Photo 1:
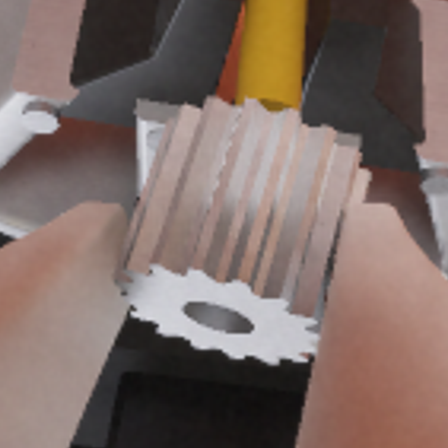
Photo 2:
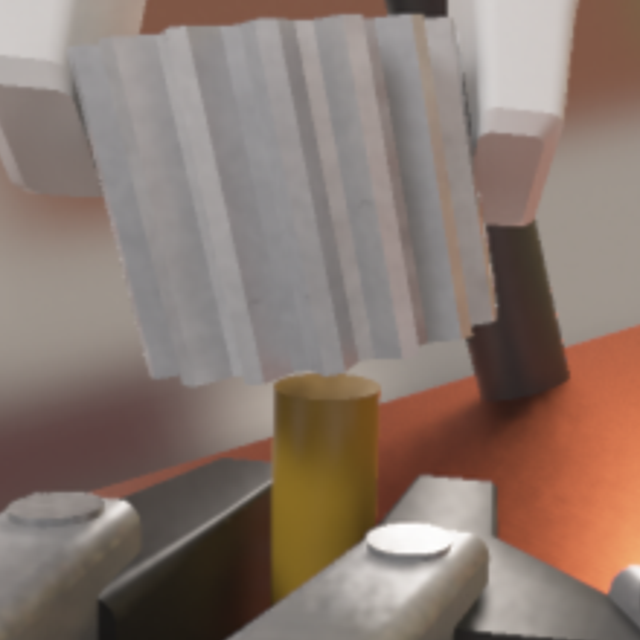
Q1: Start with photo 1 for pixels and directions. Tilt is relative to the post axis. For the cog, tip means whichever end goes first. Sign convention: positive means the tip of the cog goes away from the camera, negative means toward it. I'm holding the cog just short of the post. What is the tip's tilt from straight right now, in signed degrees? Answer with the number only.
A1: -2
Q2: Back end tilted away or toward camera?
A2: away
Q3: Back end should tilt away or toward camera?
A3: toward
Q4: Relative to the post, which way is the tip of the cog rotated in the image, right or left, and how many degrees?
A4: Right, 11 degrees
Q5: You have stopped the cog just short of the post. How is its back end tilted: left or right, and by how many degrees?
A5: Left, 11°
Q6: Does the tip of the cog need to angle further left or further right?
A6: Further left
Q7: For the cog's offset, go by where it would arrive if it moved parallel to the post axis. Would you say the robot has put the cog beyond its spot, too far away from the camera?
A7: Yes
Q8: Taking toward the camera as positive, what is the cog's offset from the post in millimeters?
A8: -1 mm
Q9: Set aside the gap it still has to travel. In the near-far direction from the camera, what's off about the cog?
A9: It's too far from the camera.
